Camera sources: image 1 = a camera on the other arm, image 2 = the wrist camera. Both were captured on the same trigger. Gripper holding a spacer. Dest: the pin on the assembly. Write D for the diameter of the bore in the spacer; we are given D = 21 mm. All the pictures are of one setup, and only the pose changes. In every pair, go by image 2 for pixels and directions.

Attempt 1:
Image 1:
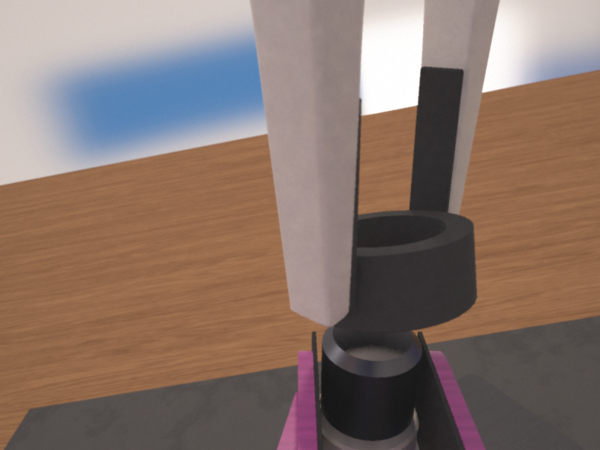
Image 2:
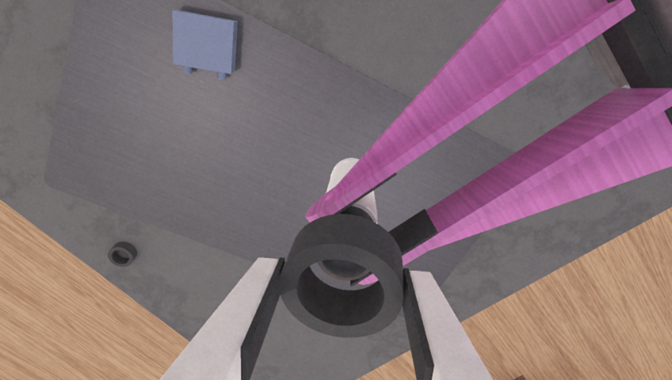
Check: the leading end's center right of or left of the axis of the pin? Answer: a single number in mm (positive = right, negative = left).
0.1
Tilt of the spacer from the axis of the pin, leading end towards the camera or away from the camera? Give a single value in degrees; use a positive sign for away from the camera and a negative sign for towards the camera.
-13
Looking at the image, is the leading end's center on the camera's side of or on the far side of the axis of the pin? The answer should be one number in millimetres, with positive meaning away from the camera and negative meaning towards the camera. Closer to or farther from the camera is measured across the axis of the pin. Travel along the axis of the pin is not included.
-3.1
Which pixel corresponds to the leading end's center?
(346, 260)

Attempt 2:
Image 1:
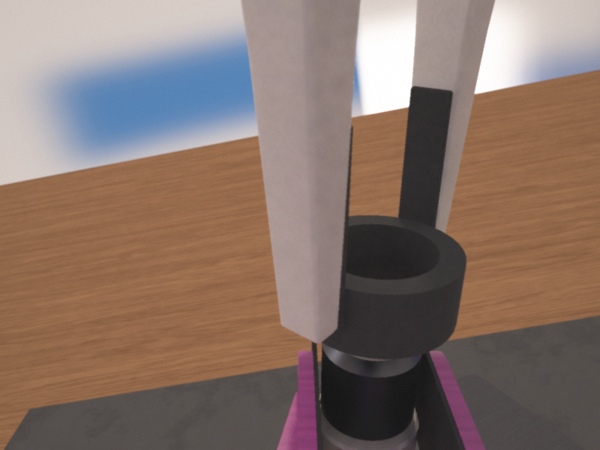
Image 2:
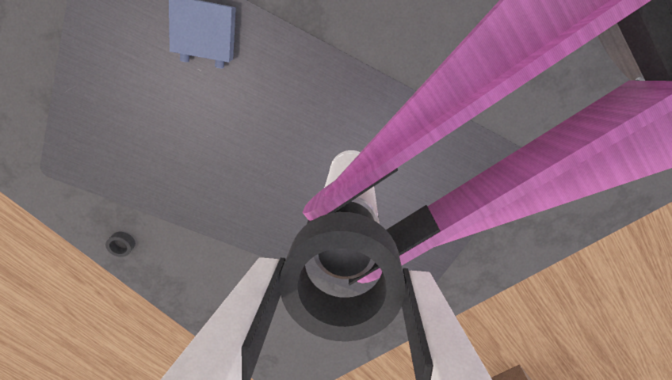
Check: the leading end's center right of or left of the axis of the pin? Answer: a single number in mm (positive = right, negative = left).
0.0
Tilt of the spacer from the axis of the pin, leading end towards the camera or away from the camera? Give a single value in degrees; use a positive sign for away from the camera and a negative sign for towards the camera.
0
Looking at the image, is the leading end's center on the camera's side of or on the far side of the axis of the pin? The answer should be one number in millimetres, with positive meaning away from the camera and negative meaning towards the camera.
0.0
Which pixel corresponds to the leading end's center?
(343, 263)

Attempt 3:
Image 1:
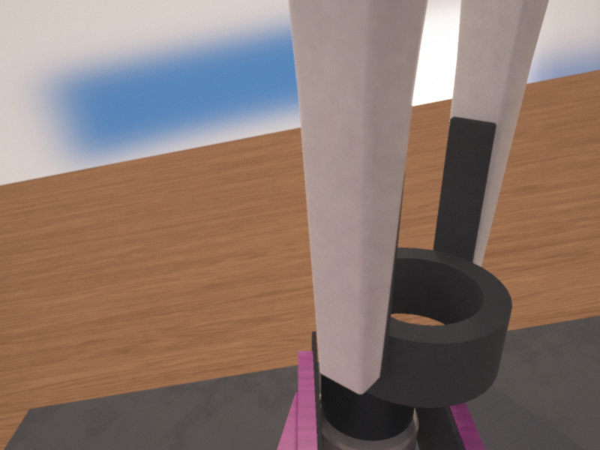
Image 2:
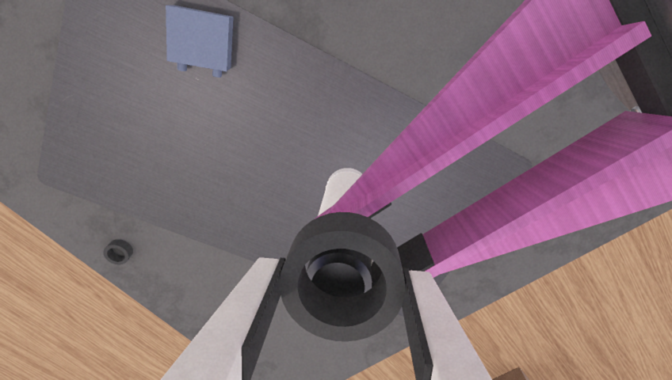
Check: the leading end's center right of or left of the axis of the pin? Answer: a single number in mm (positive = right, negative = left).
1.1
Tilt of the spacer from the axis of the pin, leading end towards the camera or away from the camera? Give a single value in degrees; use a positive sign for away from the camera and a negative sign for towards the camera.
0
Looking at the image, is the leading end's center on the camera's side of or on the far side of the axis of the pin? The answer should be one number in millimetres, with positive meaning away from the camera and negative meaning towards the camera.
-8.7
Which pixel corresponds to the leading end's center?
(343, 263)

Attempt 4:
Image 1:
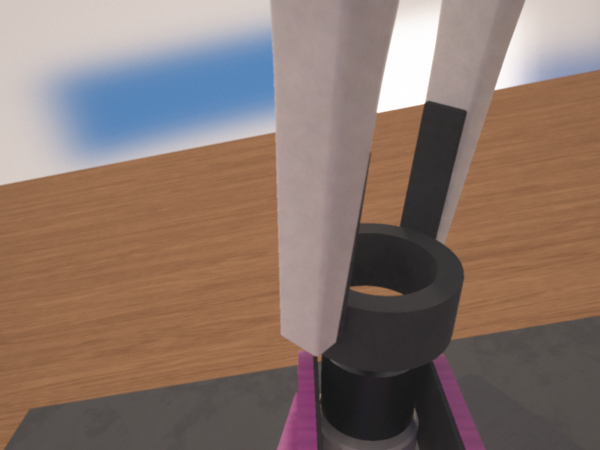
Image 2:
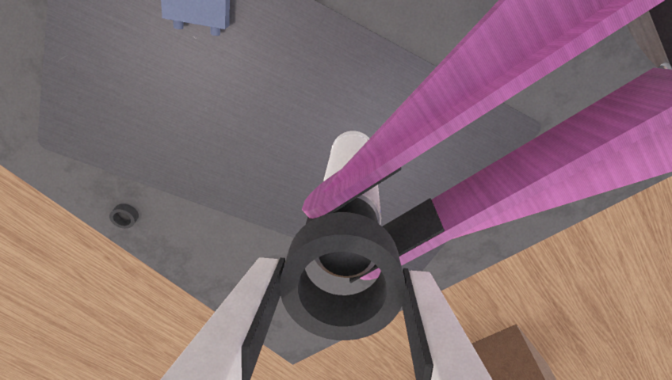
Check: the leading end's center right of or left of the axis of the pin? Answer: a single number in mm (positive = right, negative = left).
-0.4
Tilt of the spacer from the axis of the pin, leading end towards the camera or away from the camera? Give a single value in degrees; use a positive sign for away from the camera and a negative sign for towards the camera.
2
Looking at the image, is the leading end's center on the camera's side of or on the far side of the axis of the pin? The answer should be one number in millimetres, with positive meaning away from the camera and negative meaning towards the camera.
0.6
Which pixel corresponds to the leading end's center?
(343, 262)

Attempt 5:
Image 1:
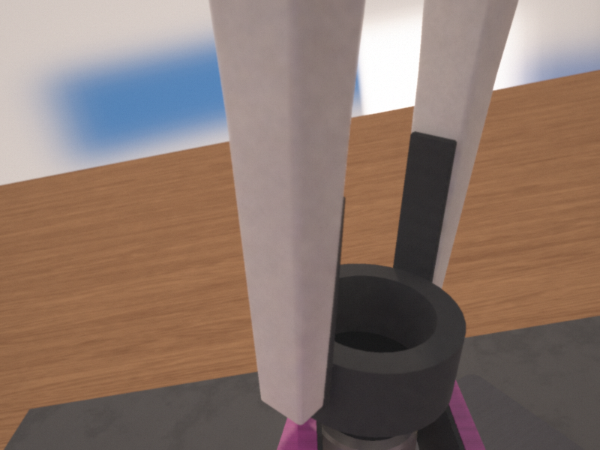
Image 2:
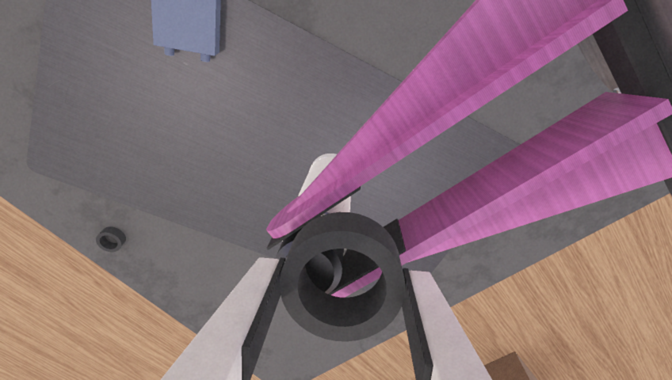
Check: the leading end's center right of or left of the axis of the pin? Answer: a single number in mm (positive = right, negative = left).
9.5
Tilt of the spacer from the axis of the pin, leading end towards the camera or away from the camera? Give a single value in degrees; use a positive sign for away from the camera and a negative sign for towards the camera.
2
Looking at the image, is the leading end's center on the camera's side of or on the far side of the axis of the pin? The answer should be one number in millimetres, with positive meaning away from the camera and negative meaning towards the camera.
-5.4
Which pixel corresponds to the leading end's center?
(343, 263)
